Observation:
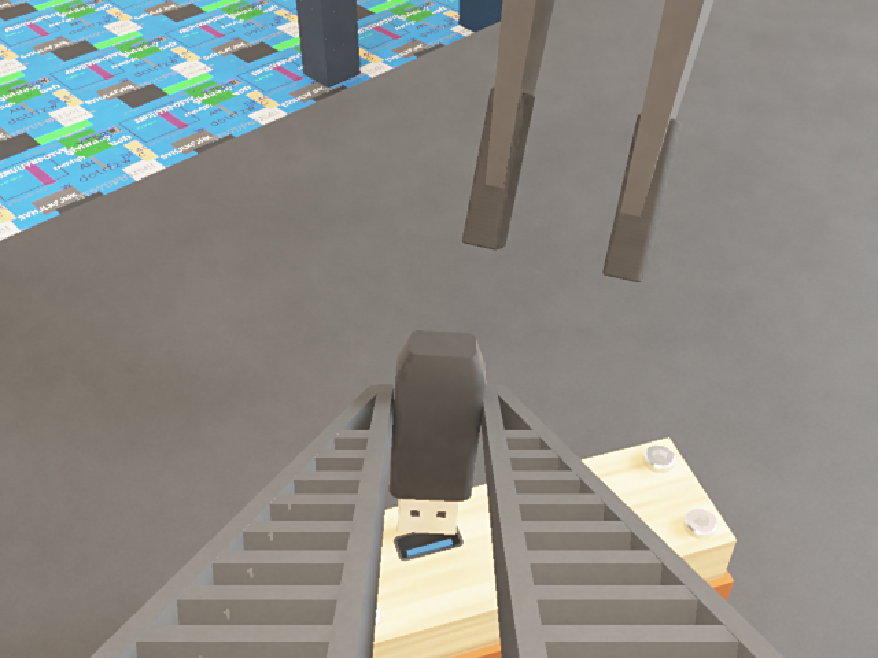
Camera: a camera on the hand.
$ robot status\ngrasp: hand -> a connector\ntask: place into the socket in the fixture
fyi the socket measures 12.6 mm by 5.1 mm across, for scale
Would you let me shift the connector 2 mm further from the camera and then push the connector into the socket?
No. That move goes the wrong way. Swing the connector's rear end 4 degrees to the left and 7 degrees nearer to the camera, pivoting on its leading end. Turn it 18 degrees anticlockwise, as seen from its rear end. Shift the connector 2 mm nearer to the camera. Then slide it straight in.

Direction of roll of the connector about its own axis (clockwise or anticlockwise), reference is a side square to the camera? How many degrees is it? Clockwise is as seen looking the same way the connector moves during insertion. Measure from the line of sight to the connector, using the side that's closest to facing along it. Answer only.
4 degrees anticlockwise

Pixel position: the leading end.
(426, 525)

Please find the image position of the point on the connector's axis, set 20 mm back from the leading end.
(433, 453)

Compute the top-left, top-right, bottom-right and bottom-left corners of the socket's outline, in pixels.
(395, 539), (453, 524), (461, 543), (402, 559)

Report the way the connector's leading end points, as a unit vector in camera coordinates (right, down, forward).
[-0.07, 0.81, 0.58]

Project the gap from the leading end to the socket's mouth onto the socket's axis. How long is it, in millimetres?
3 mm

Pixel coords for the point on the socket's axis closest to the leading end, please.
(428, 532)

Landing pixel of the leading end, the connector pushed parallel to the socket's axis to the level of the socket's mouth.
(426, 534)
